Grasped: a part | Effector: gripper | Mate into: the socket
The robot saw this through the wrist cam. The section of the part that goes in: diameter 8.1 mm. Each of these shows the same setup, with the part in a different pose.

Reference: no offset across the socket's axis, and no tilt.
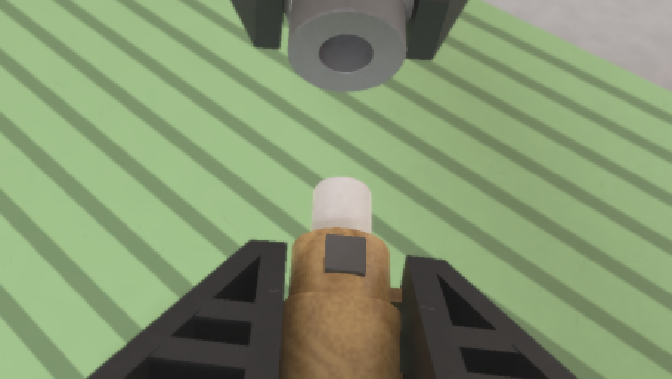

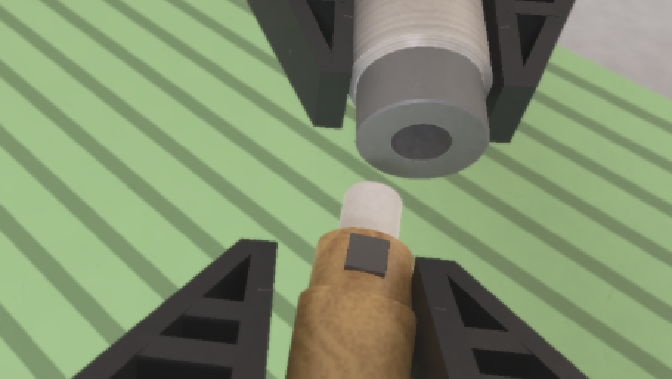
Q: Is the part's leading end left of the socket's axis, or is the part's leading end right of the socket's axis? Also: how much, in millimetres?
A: 7 mm left

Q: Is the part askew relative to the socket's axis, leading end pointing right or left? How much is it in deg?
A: 7° right

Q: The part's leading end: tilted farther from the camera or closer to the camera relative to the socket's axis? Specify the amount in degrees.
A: 4° farther

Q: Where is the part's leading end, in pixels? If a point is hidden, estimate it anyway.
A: [373, 199]

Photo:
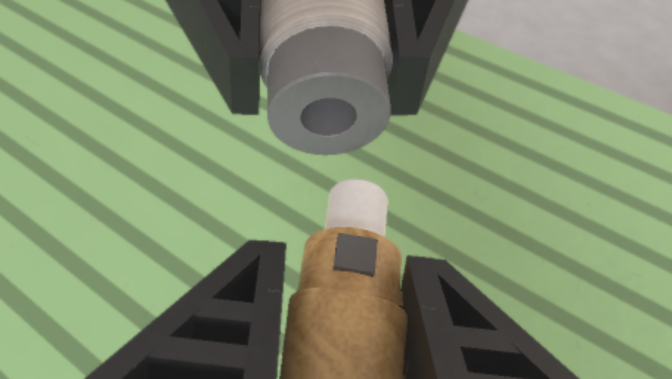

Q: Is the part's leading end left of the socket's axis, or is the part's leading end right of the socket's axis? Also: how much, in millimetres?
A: 3 mm right

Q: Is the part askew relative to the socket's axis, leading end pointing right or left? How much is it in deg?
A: 9° right

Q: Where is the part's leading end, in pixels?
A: [358, 196]

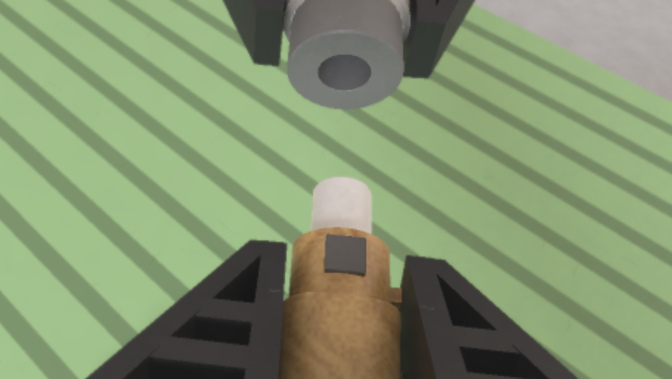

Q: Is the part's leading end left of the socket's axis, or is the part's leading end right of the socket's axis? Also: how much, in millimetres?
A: 0 mm

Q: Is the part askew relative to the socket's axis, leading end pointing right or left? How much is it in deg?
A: 0°

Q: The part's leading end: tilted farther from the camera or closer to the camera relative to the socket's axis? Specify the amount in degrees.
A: 0°

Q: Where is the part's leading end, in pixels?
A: [342, 192]

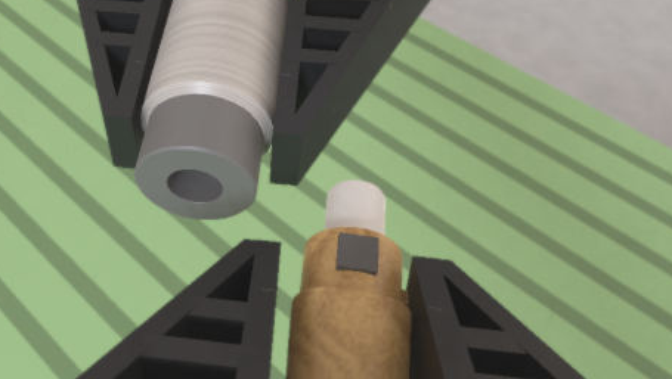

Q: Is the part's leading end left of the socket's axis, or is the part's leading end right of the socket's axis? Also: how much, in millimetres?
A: 24 mm right

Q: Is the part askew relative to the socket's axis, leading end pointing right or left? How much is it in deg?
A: 2° right

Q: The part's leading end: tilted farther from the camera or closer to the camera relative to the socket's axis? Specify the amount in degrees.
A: 2° farther

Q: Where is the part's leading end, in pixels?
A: [356, 197]

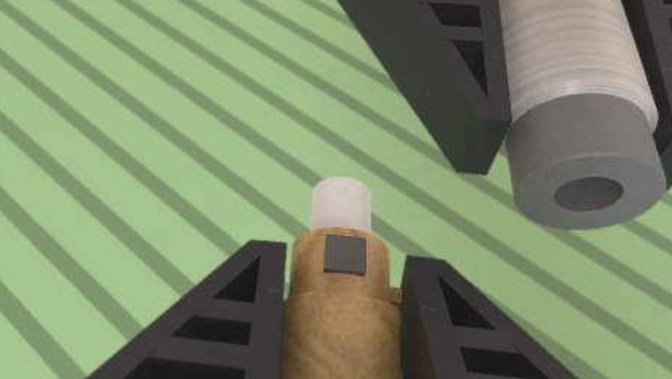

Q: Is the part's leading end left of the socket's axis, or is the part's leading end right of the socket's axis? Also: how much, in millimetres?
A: 33 mm left

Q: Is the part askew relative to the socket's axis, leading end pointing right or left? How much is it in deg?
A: 0°

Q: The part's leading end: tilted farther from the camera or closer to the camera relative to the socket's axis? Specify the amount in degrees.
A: 0°

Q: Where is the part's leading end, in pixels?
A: [341, 192]

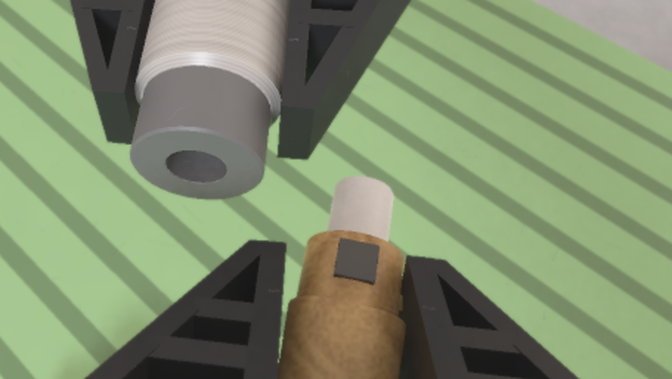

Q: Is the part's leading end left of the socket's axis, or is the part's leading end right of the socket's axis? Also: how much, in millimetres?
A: 24 mm right

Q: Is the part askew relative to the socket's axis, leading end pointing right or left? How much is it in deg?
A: 7° right

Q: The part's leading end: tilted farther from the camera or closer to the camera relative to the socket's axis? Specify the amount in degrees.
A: 1° closer

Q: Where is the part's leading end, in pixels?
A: [364, 190]
